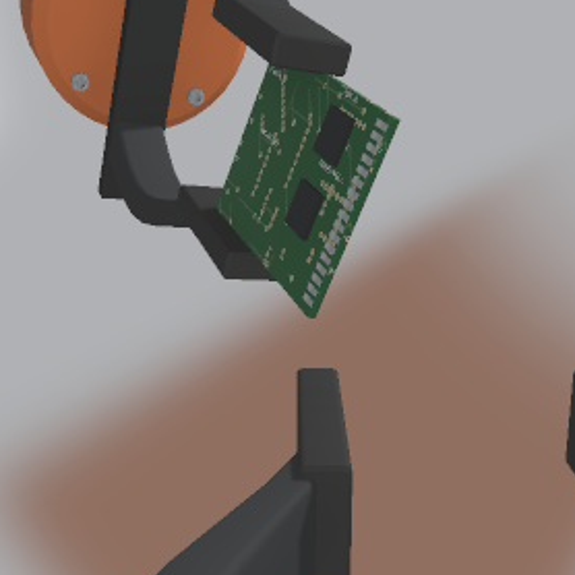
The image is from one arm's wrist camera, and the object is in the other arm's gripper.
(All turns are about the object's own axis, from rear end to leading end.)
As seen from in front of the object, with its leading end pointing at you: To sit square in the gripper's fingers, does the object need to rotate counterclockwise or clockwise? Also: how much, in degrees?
Counterclockwise, 9.4°
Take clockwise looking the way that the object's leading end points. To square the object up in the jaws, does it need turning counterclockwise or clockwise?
Clockwise
